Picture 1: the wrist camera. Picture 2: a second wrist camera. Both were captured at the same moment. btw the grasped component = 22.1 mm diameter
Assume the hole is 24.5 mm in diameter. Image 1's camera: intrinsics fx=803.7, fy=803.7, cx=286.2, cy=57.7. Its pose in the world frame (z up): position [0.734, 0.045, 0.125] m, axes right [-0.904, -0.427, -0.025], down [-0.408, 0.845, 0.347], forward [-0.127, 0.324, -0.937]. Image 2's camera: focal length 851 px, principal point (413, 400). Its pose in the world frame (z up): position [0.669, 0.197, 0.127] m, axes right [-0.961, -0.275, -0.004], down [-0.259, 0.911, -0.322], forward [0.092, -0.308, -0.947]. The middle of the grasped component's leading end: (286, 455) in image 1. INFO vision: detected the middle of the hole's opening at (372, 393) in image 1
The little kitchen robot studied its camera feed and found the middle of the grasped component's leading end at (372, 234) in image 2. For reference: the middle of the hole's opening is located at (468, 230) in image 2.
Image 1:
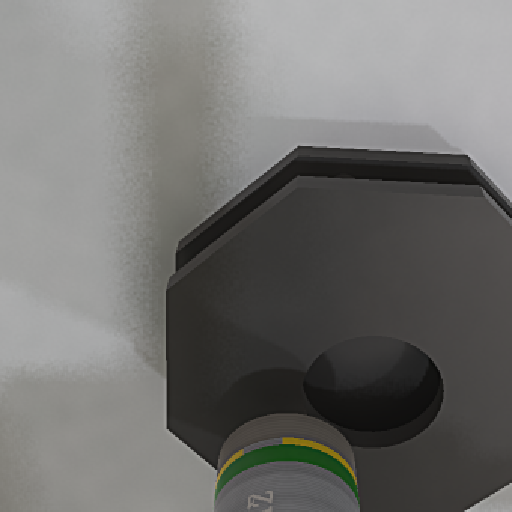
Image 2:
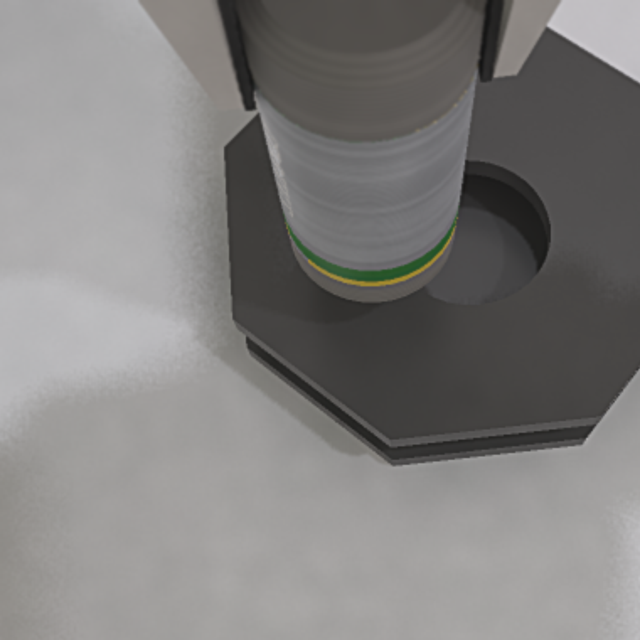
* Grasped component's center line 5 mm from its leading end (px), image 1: (286, 481)
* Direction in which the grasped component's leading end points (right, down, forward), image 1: [0.00, -0.36, 0.93]
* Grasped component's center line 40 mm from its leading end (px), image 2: (362, 17)
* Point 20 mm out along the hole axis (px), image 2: (477, 149)
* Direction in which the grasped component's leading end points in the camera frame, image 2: [-0.02, 0.31, 0.95]
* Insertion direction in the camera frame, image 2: [0.00, 0.32, 0.95]
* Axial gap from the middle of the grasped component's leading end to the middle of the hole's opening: 10 mm
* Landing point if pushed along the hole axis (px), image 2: (376, 268)
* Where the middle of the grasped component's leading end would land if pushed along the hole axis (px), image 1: (288, 410)
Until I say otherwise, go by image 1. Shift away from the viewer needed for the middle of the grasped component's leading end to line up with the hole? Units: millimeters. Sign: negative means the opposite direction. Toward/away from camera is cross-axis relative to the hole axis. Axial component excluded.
-3
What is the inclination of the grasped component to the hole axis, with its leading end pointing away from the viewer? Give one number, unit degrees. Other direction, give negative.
-1
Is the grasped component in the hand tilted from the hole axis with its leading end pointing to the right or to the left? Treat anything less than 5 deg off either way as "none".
none
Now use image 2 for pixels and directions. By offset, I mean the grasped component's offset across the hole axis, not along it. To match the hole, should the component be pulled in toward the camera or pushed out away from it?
Pushed out
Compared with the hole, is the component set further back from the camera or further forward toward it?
Further forward
